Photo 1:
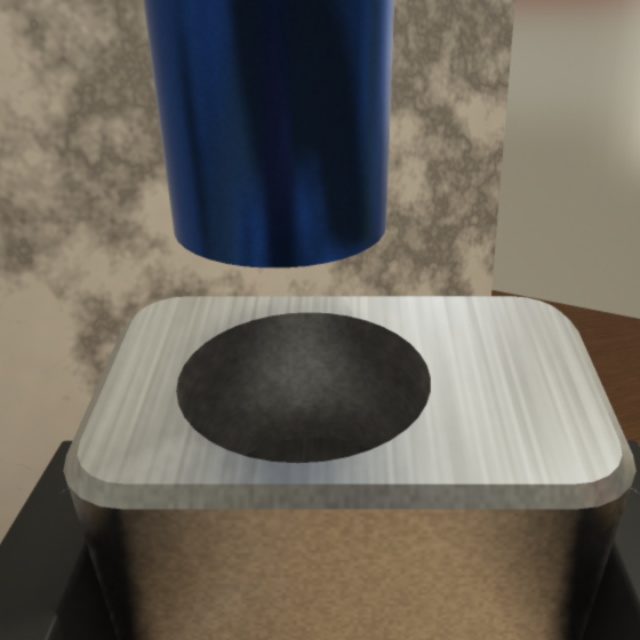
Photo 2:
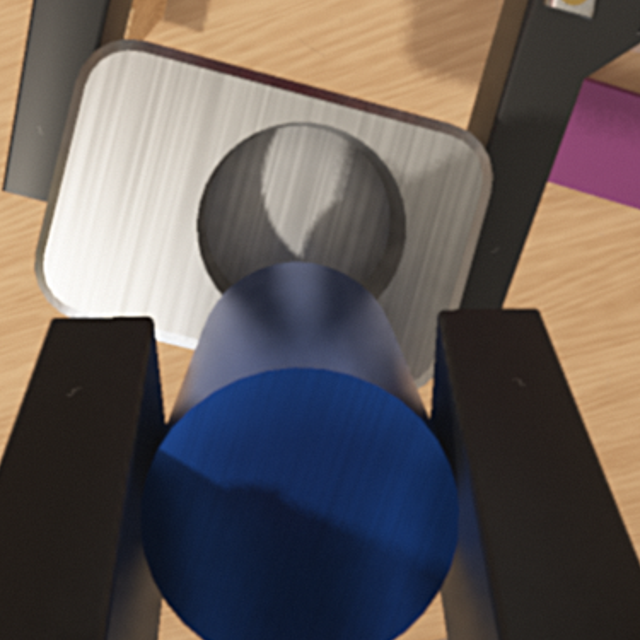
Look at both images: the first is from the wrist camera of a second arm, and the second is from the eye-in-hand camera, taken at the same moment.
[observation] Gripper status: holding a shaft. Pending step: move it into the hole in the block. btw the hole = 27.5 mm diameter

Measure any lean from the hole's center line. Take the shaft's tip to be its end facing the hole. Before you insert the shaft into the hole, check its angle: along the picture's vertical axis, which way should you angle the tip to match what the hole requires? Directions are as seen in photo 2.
Down
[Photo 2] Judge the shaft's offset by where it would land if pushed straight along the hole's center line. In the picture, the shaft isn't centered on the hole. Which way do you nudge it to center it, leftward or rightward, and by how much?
Rightward, 0.9 mm
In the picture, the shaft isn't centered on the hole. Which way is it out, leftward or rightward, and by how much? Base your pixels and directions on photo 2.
Leftward, 0.9 mm
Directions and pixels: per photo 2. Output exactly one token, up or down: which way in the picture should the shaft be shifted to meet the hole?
up
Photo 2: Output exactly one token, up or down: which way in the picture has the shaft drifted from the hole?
down
